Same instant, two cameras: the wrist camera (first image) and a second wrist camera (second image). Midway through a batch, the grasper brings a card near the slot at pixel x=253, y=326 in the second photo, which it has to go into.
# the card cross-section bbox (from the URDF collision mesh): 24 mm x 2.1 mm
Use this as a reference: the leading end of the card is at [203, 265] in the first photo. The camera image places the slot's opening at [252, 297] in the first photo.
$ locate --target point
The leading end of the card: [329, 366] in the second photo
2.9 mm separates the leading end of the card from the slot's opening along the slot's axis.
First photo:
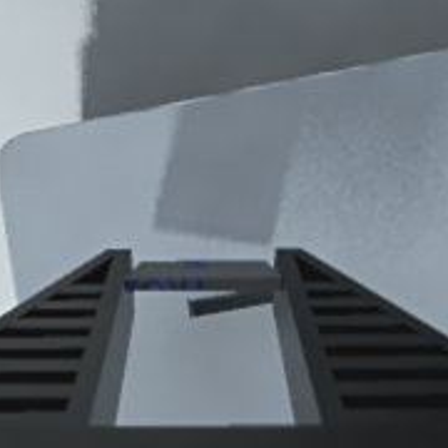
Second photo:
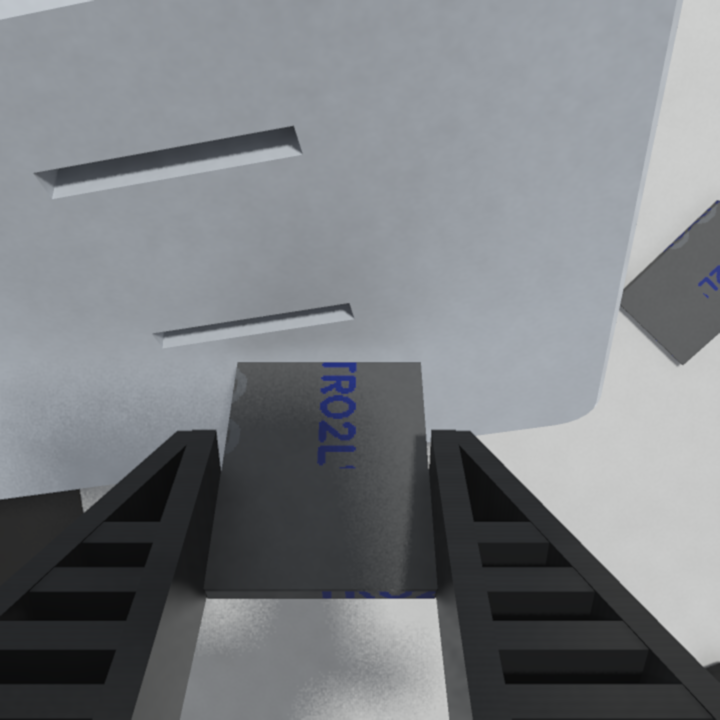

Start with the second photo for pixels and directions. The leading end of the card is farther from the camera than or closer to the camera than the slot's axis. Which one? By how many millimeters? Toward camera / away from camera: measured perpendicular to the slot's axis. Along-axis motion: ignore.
5.5 mm farther

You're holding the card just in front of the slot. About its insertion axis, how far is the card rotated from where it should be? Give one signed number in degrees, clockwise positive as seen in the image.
+10°

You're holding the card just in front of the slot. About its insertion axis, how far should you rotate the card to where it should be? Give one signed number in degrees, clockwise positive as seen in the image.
-10°
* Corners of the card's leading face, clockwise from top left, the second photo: [237, 361], [420, 361], [420, 371], [239, 371]
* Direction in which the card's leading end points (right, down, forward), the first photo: [0.00, -0.10, 1.00]
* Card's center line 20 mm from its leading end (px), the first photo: [203, 276]
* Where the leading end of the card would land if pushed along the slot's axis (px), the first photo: [204, 267]
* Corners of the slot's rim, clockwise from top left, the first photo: [186, 300], [315, 276], [318, 294], [190, 318]

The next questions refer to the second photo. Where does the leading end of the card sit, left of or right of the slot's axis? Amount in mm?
9.7 mm right
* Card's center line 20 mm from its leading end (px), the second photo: [324, 496]
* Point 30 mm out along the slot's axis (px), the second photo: [251, 559]
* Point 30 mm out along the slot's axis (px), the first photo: [251, 285]

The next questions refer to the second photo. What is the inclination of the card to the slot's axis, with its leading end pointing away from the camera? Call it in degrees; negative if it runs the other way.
11

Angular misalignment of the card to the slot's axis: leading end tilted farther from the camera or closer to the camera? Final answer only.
Farther
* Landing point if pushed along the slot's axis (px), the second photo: [328, 348]

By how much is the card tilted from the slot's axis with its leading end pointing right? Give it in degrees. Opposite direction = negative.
4

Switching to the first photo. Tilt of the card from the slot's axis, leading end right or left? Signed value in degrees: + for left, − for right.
4

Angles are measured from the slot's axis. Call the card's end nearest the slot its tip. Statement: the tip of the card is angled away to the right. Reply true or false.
false
